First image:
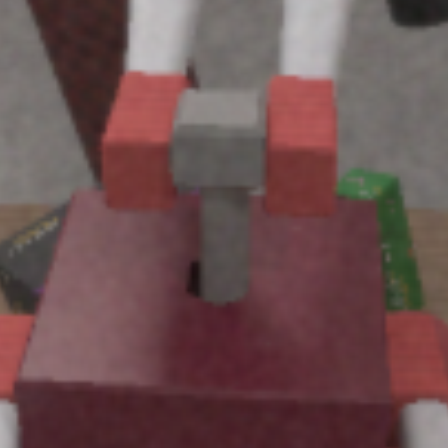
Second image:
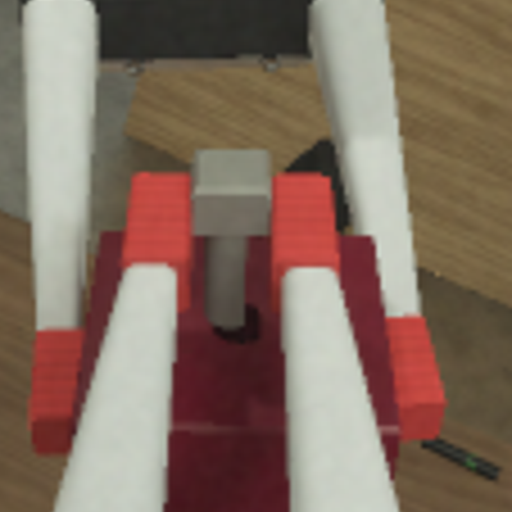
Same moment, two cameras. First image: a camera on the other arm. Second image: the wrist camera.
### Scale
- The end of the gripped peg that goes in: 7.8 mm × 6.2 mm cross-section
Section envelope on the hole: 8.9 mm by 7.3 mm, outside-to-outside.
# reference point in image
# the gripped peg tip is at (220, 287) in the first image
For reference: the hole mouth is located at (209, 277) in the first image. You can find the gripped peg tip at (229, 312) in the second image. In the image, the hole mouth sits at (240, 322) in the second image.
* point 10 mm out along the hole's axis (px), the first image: (208, 216)
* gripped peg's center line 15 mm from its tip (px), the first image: (220, 192)
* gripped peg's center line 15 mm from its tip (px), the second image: (230, 236)
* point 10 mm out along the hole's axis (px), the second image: (241, 272)
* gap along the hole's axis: 0.2 mm
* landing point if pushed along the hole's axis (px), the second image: (229, 313)
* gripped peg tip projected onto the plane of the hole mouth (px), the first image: (220, 287)

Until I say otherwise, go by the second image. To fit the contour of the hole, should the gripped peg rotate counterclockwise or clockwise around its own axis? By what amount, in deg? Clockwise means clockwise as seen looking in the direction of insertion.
Hard to tell from this view: probably between 14 degrees clockwise and 17 degrees counterclockwise. I'd look again from closer, or from another side.

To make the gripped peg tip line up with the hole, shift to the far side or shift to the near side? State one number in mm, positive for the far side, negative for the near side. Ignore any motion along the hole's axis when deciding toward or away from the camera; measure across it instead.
-2.2

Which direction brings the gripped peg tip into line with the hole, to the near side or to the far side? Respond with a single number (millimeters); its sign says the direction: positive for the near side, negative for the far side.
2.2
